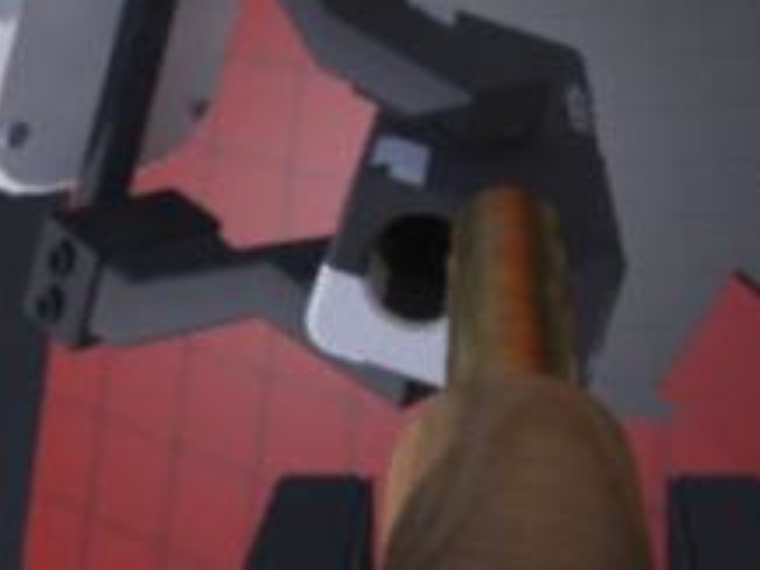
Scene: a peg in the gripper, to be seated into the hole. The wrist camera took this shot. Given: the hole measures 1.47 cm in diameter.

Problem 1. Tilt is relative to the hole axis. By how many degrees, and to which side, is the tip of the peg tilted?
2° to the left

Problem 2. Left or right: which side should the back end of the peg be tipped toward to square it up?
Left

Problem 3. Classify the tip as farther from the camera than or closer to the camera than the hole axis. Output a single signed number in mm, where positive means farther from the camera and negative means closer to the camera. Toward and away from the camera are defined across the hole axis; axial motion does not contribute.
-6.0

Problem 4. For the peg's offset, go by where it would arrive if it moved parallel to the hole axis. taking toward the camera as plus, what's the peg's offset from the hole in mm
+6.0 mm

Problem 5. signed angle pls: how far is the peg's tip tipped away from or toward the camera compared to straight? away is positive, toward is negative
-7°

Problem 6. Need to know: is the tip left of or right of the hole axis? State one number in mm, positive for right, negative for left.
+10.6

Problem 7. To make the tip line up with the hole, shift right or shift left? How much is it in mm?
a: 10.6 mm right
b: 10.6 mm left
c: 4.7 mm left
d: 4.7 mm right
b

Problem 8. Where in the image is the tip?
(506, 237)

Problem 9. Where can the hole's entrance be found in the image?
(421, 271)

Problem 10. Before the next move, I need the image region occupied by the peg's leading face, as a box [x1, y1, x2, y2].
[452, 187, 560, 287]

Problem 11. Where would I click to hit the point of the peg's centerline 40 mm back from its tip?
(515, 509)

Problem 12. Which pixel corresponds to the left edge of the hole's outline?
(365, 265)

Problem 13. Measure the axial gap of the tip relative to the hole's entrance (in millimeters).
1.0 mm

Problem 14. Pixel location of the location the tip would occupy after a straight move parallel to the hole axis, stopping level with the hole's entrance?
(506, 233)

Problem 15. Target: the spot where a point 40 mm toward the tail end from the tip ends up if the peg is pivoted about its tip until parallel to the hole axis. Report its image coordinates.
(503, 458)
